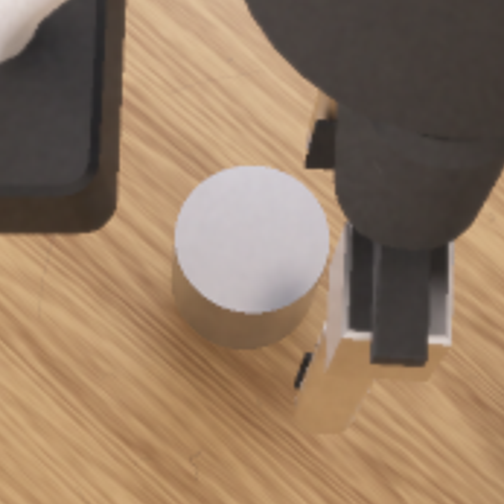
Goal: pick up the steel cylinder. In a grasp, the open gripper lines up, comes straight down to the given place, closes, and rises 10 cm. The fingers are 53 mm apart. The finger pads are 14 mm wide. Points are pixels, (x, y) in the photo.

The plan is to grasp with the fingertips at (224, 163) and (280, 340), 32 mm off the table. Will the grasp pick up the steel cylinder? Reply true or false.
true
